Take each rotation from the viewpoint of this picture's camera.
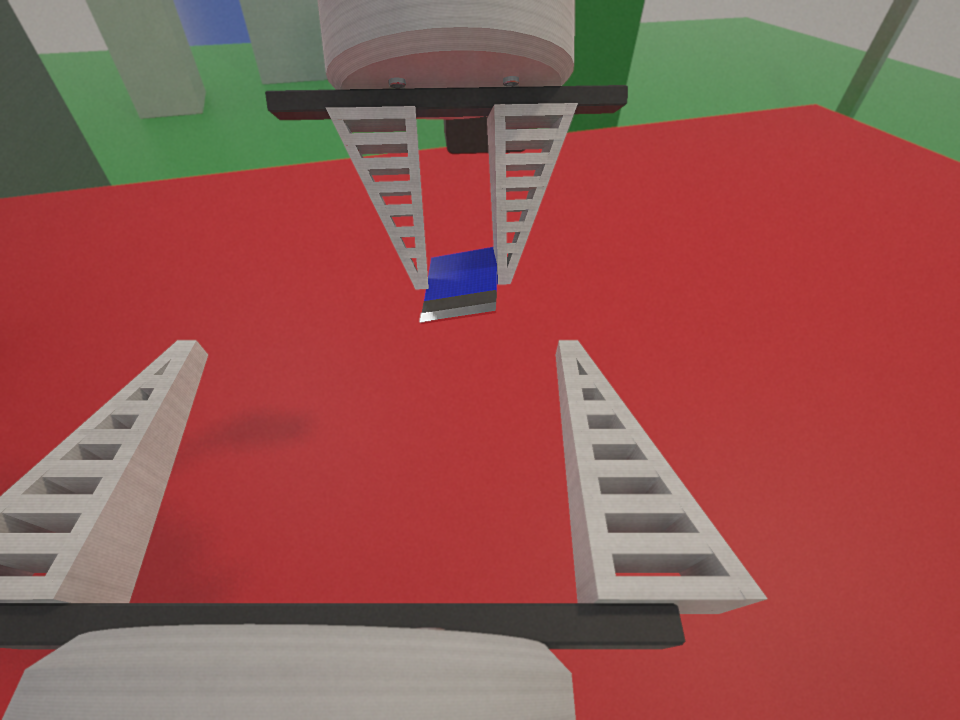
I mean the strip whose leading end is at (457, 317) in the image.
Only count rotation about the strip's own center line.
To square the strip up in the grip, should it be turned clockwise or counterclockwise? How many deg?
clockwise, 15 degrees
